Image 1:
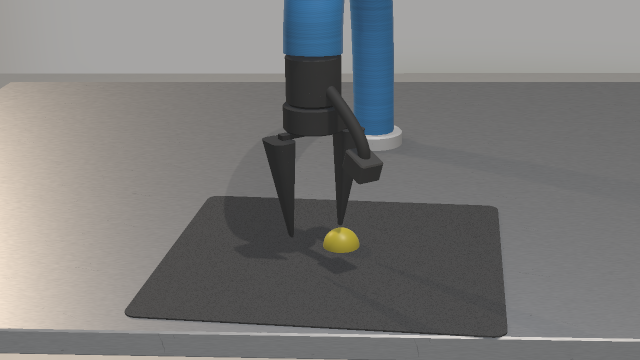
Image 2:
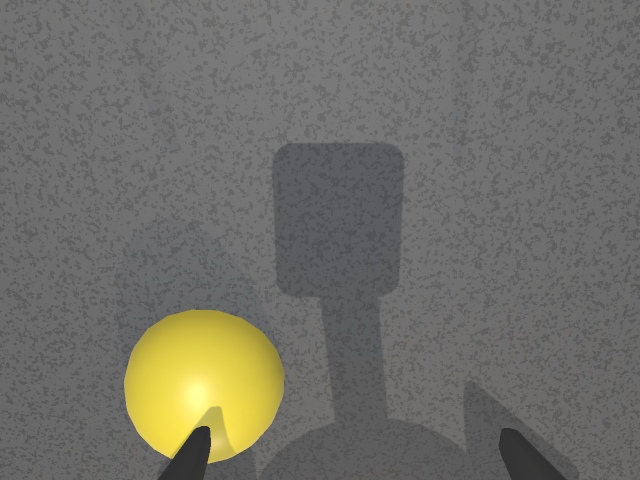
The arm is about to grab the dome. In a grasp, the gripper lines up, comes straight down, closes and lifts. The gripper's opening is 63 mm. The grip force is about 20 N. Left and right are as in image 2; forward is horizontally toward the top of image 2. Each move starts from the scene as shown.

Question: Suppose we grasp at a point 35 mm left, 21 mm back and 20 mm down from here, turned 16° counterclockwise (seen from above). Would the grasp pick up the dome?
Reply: No

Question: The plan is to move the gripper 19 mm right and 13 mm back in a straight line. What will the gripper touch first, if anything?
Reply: Nothing

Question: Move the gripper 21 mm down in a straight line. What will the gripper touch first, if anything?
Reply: The dome

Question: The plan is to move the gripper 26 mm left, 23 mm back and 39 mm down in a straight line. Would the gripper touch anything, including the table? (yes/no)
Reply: yes
